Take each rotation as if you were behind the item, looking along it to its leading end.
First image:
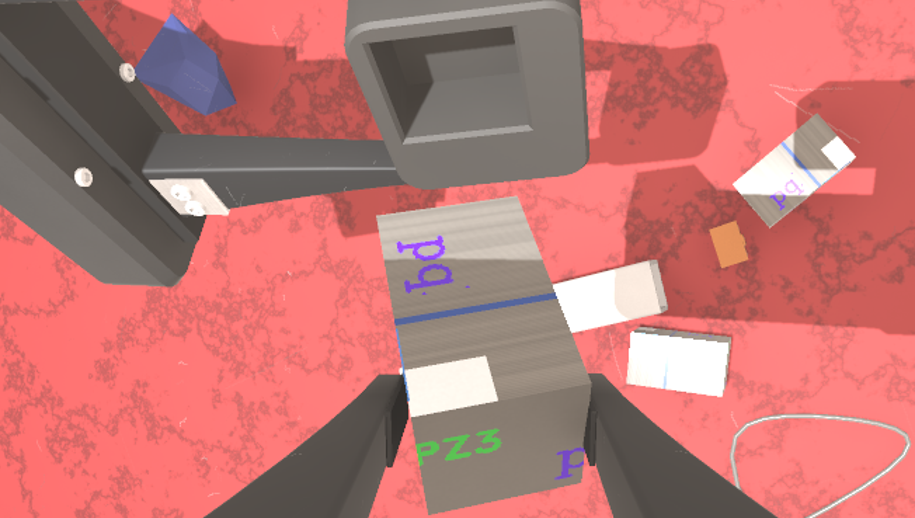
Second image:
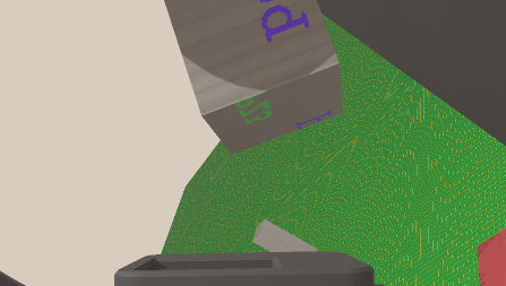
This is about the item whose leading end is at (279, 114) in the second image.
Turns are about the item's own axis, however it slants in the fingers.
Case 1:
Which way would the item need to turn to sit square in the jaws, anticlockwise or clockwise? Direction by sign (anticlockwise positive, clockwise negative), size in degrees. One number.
-2
